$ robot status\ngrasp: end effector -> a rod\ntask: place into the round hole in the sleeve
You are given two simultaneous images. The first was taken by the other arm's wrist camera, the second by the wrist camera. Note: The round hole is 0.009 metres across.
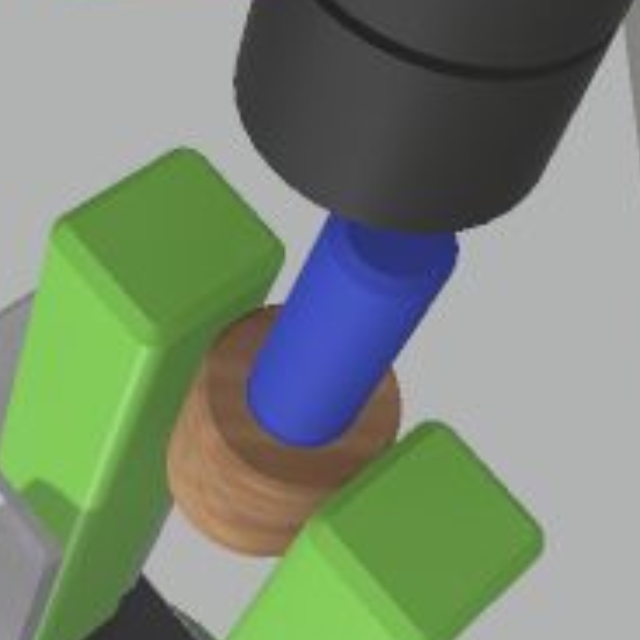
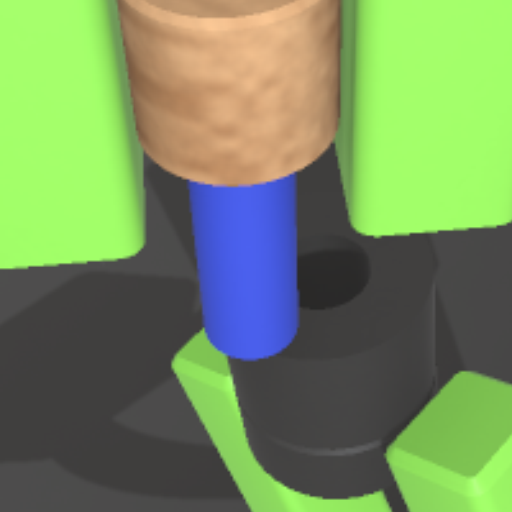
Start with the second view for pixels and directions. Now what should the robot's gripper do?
Swing the rod's rear end 5.1 deg left, pivoting on its tip. Move the rod 6.8 mm right and 6.2 mm farther from the camera. Then guide it straight in.
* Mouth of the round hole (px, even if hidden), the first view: [396, 100]
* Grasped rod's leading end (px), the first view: [397, 230]
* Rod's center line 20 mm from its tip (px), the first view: [313, 376]
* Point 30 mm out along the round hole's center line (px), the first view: [300, 349]
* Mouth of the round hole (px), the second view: [320, 270]
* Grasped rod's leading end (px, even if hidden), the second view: [251, 329]
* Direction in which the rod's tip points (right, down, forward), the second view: [0.06, 0.66, 0.75]
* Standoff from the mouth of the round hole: 0.9 mm
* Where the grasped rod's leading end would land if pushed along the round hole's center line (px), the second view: [252, 336]
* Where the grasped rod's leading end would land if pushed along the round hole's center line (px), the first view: [401, 221]

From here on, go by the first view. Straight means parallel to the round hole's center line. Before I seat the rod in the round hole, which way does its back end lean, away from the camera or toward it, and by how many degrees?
Away from the camera, by 3.5 degrees.

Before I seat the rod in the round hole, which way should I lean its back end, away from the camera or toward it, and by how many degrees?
Toward the camera, by 3.5 degrees.

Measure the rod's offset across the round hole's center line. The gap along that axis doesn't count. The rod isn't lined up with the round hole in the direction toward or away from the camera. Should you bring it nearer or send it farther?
Farther

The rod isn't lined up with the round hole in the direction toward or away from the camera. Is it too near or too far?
Too near
